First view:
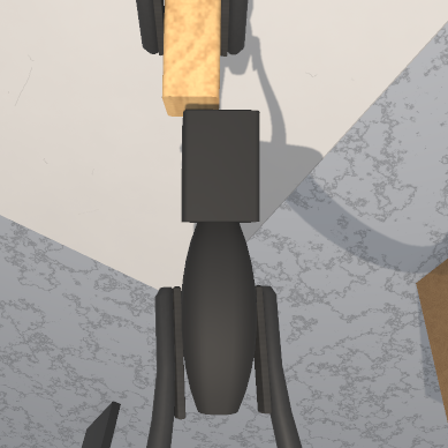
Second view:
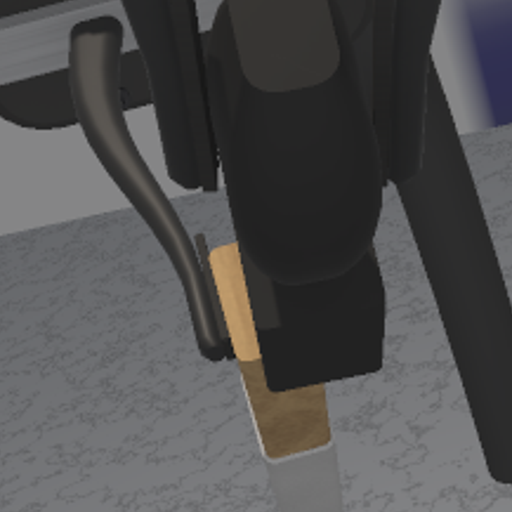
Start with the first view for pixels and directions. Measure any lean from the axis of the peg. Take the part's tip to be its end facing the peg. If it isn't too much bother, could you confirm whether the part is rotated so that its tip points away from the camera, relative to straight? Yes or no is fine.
No
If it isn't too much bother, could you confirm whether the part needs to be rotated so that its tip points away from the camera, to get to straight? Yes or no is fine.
Yes
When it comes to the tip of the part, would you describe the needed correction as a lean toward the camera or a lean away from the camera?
Away
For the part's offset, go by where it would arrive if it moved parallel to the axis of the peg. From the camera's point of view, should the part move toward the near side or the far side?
Toward the near side.
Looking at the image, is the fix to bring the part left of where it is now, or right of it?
The fix is to bring it left.
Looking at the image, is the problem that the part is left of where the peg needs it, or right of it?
It's right of it.
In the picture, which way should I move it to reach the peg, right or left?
left
